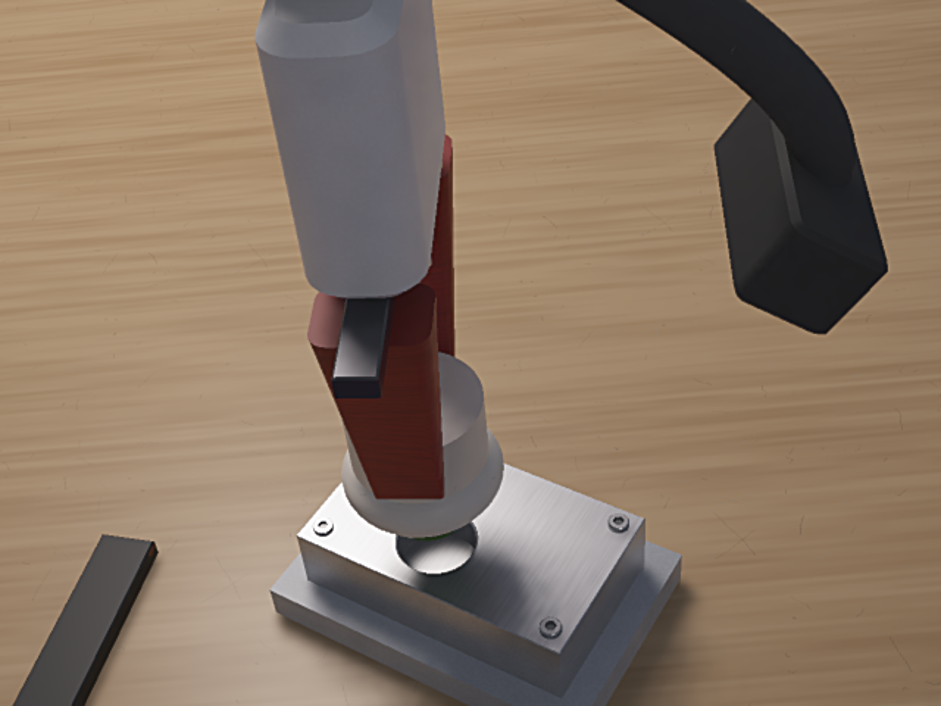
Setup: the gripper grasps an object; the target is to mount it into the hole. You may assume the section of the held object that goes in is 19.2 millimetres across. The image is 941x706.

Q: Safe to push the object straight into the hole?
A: Yes. It's lined up and straight, so push it straight in.
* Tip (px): [429, 514]
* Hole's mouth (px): [436, 539]
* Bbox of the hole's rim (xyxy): [396, 508, 475, 571]
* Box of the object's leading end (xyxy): [396, 488, 463, 541]
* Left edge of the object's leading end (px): [396, 519]
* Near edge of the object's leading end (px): [433, 540]
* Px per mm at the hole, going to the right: 3.6
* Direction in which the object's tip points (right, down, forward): [0.08, 0.72, 0.69]
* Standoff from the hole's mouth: 1.1 cm
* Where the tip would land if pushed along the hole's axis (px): [433, 539]
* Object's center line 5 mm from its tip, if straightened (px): [427, 502]
